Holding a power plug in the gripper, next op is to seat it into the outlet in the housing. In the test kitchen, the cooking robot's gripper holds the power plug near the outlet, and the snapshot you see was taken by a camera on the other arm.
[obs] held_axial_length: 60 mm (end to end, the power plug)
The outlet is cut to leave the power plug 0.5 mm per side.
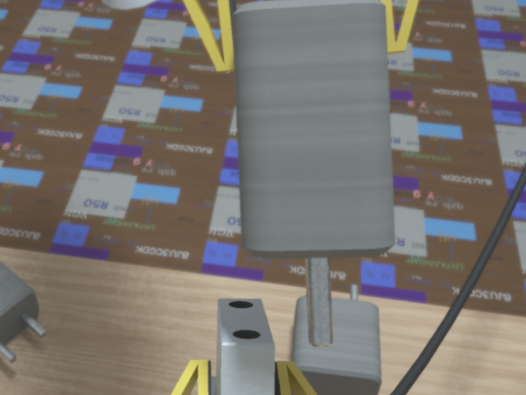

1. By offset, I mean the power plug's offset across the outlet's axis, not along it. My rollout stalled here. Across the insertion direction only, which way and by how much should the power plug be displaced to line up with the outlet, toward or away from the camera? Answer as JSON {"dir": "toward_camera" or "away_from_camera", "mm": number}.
{"dir": "away_from_camera", "mm": 7.0}

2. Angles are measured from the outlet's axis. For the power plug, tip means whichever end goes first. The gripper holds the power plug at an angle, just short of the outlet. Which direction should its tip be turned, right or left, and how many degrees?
Left, 3.5 degrees

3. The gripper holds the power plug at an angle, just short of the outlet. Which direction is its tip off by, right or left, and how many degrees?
Right, 3.5 degrees

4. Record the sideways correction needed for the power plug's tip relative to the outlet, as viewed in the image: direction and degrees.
Left, 3.5°

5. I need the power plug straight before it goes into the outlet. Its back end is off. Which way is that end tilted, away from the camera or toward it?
Away from the camera.

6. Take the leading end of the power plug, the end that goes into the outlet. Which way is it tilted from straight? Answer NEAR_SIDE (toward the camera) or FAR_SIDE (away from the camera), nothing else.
NEAR_SIDE

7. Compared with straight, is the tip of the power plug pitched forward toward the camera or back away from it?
The tip is pitched forward toward the camera.

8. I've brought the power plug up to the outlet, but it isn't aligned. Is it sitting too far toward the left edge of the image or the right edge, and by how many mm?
The right edge, 14.9 mm

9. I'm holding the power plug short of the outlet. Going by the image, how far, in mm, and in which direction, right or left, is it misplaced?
14.9 mm, right
